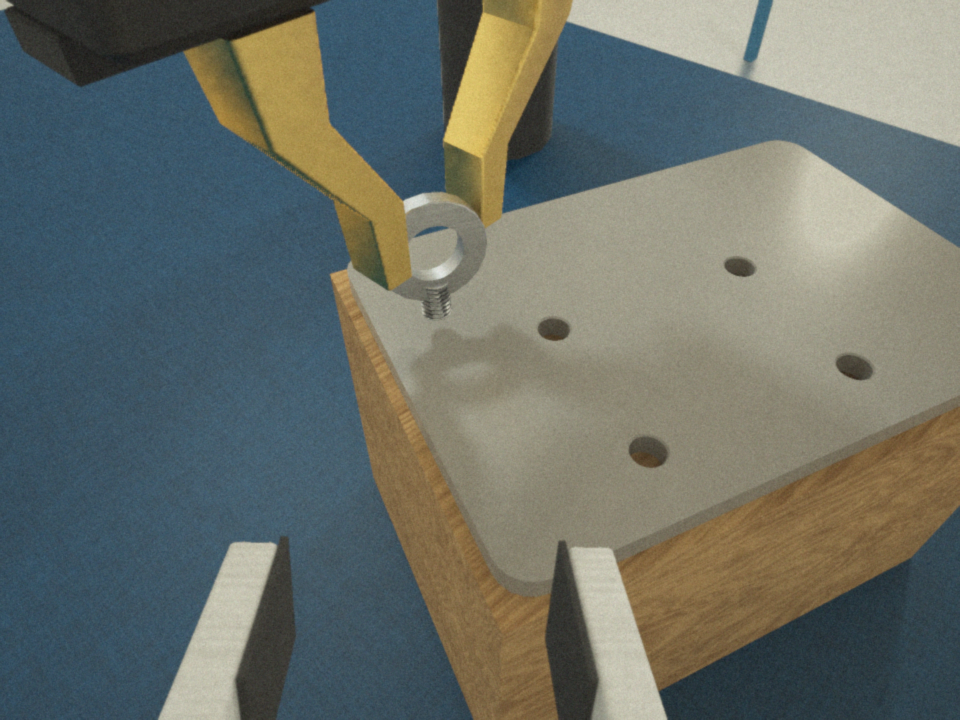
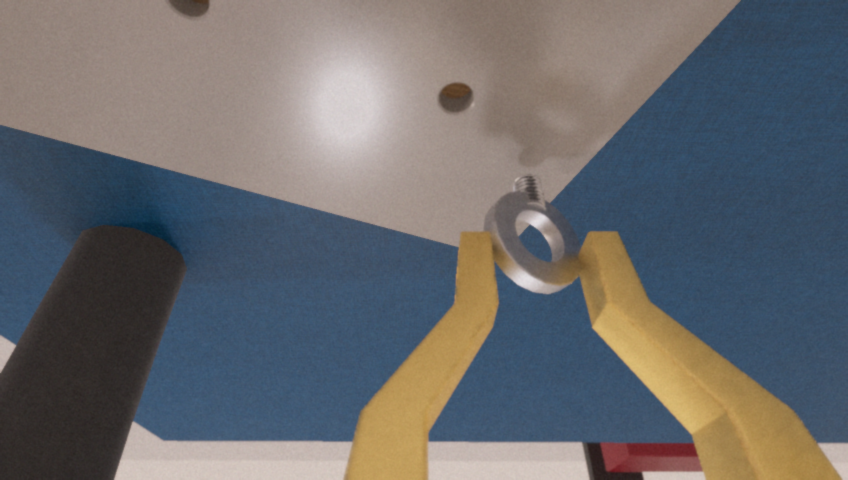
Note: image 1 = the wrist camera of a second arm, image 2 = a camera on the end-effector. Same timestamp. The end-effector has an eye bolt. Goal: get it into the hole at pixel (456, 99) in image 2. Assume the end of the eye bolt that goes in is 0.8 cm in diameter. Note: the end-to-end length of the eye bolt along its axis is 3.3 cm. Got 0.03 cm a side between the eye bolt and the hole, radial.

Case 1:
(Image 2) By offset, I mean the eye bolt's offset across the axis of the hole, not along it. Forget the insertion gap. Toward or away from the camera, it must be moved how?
Toward the camera
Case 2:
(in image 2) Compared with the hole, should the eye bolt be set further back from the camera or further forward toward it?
Further forward
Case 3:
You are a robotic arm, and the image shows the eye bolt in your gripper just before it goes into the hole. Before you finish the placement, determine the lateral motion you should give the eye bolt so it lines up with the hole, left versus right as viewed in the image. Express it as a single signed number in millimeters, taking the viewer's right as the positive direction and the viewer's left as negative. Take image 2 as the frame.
-14.9 mm
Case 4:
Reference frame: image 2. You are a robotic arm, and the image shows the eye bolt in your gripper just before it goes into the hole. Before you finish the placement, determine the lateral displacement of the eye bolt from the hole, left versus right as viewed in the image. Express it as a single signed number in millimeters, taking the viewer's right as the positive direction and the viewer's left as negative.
+14.9 mm
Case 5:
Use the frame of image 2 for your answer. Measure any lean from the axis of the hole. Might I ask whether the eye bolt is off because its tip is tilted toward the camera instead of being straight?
Yes
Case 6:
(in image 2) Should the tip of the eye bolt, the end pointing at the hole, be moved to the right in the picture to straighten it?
No
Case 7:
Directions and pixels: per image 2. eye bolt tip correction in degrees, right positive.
-3
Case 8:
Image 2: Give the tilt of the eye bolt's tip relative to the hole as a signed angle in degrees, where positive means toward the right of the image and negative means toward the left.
+3°
